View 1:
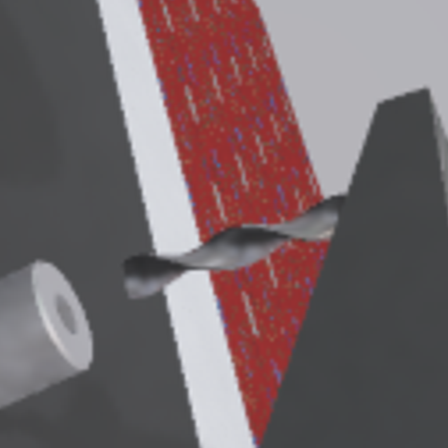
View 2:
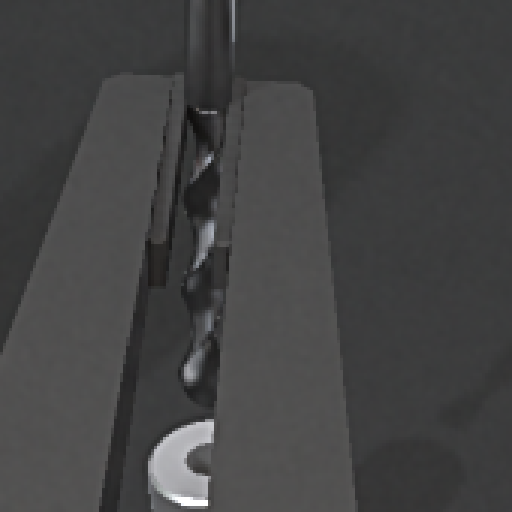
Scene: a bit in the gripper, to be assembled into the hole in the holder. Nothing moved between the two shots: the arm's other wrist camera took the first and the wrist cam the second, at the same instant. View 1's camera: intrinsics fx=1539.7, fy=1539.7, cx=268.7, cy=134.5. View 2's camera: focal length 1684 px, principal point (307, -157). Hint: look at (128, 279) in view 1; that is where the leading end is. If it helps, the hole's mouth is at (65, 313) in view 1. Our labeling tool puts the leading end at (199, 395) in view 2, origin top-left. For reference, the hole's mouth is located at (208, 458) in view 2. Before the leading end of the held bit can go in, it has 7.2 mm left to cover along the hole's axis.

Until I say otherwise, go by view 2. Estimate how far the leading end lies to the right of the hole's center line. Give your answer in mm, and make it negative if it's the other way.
-0.4
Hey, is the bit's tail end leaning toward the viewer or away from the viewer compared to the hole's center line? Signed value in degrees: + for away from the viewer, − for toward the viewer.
-6.7
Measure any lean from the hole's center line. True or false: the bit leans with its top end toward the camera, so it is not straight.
True
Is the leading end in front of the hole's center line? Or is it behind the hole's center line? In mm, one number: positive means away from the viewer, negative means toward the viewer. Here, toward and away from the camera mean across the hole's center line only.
0.4
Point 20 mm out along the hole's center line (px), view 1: (246, 231)
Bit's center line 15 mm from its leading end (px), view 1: (269, 237)
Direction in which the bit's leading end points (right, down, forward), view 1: [-0.93, 0.29, 0.22]
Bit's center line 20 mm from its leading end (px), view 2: (204, 229)
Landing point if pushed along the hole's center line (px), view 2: (204, 456)
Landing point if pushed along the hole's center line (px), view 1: (64, 308)
